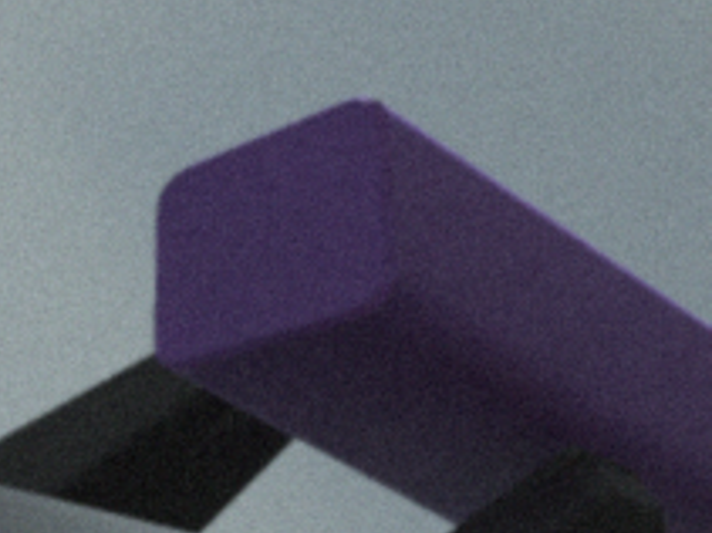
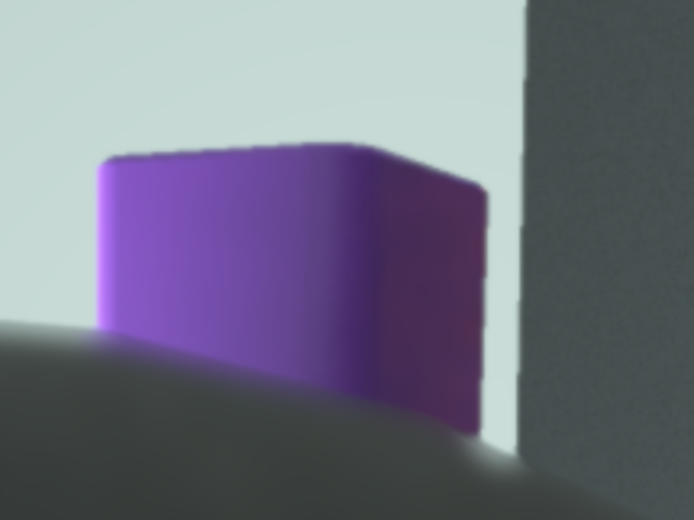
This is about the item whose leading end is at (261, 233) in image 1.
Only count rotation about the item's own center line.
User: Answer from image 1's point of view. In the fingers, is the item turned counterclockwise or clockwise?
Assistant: clockwise
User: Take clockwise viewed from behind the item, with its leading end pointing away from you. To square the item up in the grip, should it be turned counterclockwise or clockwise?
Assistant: clockwise
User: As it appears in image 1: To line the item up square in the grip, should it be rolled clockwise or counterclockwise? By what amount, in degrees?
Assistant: counterclockwise, 26.7 degrees
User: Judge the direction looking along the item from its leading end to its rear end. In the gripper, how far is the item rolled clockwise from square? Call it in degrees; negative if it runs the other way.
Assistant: 26.7
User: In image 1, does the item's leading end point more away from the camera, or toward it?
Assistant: toward
